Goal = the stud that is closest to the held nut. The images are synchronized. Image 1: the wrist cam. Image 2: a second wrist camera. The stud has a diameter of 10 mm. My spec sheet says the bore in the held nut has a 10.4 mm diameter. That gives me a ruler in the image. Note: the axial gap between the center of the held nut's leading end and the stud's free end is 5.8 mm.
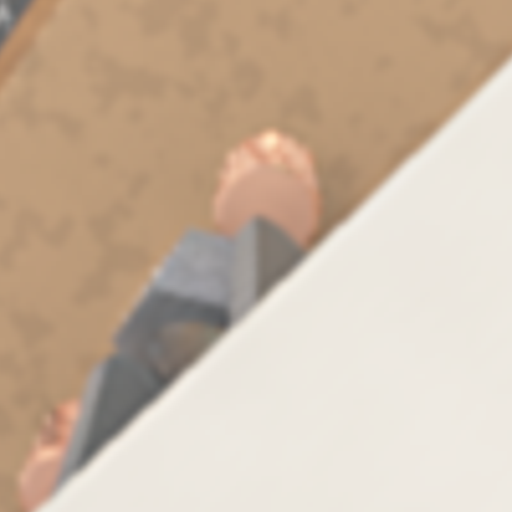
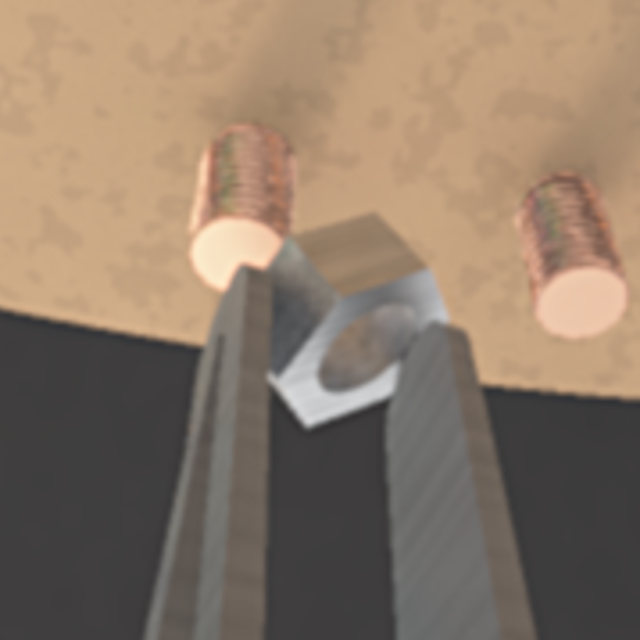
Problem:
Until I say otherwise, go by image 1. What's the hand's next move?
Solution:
Swing the held nut's rear end 20° right and 27° up in the image, pivoting on its leading end. Move the held nut 2.0 mm right and 7.0 mm up in the image. Then push it straight on.
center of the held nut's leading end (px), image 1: [242, 303]
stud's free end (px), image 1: [266, 214]
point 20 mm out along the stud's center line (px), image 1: [260, 265]
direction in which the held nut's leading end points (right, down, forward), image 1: [0.38, -0.52, 0.76]
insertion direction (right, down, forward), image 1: [0.05, -0.09, 1.00]
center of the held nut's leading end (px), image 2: [314, 288]
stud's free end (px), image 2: [239, 256]
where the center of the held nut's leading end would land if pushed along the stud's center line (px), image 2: [315, 249]
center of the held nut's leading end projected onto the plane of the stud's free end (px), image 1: [244, 287]
